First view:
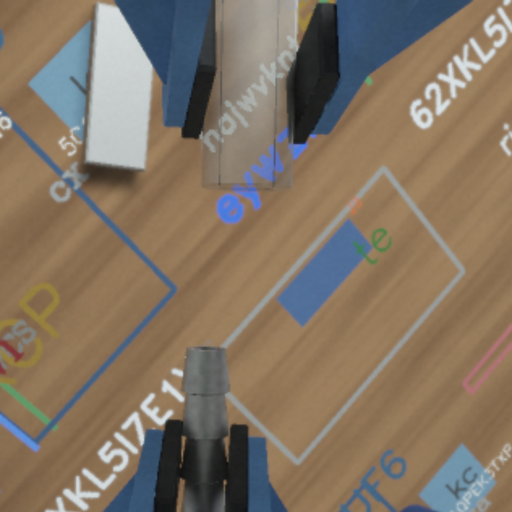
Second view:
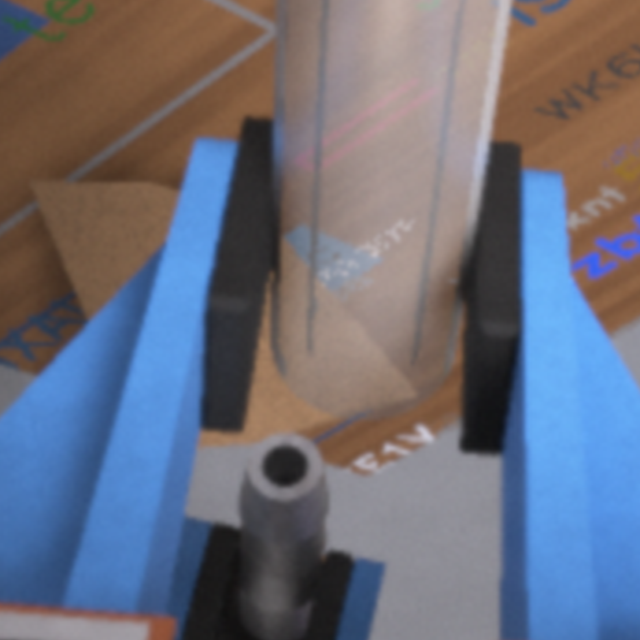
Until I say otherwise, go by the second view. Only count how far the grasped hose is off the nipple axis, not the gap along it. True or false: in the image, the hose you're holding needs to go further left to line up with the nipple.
True

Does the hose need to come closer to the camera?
No.
